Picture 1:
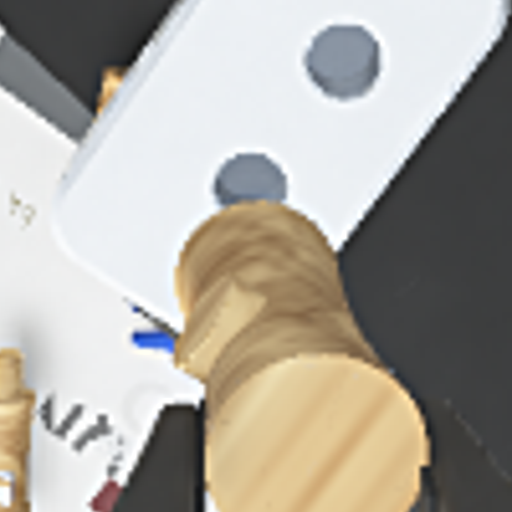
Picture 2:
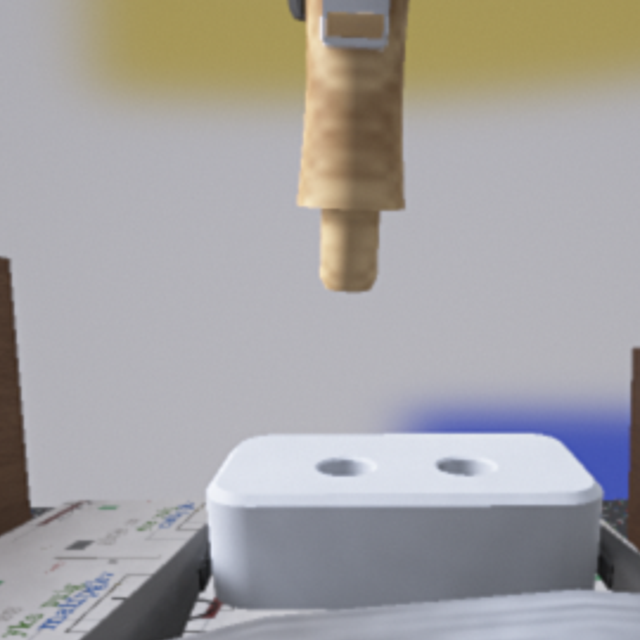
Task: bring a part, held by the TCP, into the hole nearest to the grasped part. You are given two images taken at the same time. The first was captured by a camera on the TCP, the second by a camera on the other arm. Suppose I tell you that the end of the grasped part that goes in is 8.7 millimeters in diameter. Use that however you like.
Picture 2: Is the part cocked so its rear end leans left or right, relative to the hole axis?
Right

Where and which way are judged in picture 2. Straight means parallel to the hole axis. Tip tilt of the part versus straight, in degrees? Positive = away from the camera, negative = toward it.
+5°

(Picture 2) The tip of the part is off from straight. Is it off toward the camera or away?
away

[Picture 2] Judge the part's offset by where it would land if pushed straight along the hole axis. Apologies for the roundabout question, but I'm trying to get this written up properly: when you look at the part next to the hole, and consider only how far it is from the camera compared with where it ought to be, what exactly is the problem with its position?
It's too far from the camera
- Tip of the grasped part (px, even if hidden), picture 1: (243, 243)
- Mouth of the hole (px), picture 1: (251, 188)
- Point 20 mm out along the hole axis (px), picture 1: (253, 236)
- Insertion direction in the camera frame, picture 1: [0.03, -0.27, 0.96]
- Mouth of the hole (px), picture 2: (345, 466)
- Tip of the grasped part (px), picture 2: (348, 288)
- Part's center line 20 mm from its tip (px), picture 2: (353, 148)
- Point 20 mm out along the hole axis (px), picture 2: (343, 342)
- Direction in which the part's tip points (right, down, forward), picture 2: [-0.04, 0.94, 0.33]
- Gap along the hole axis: 28.0 mm
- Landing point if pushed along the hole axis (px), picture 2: (351, 462)
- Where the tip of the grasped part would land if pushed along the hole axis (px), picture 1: (242, 174)
